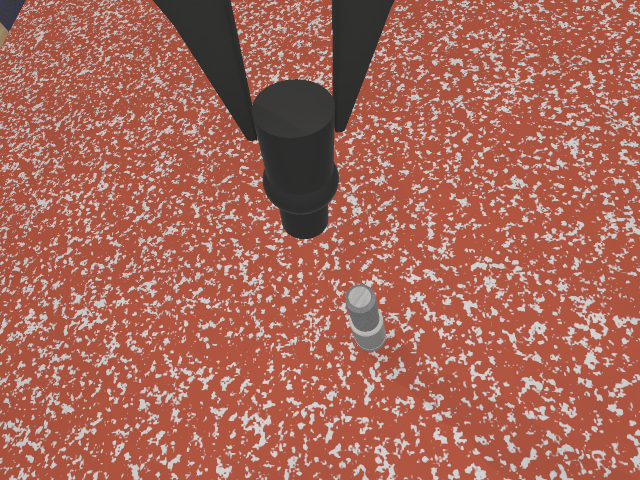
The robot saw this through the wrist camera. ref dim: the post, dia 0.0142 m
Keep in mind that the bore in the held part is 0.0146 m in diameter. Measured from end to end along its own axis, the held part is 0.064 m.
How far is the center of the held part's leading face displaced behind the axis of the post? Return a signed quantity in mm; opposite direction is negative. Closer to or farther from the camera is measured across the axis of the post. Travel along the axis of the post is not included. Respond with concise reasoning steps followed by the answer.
Lower end at (305, 219), post at (359, 296)
Gap along the axis ≈ 26.7 mm
Pushed straight on, it lands at (316, 247)
Its miss has a component of 60.3 px away from the viewer
Scale that way ≈ 1.9 px/mm
Offset = 60.3 / 1.9 = 31.7 mm
Answer: 31.7
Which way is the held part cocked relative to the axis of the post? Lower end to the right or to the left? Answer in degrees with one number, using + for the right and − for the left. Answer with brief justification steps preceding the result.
Lower end at (305, 219)
50 mm back along its center line: (296, 138)
If it were straight, that would be at (274, 142)
The difference has a component of 22.2 px to the right
At about 2.93 px/mm, that's 22.2 / 2.93 = 7.6 mm
Its top leans asin(7.6 / 50) = 9° that way, so its lower end points to the left
Answer: -9
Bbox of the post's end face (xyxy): [348, 286, 370, 307]
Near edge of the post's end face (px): (363, 306)
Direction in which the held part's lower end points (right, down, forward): [0.03, 0.51, 0.86]
